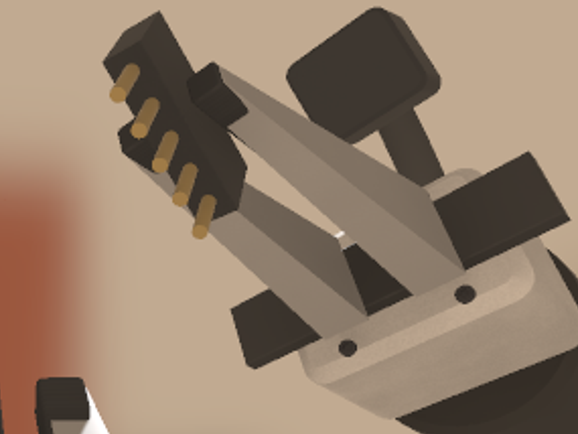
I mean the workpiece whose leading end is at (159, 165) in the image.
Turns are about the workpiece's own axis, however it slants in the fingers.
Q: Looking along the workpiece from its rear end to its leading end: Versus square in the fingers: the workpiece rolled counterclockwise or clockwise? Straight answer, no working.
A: Counterclockwise
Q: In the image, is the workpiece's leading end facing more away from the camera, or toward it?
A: Toward
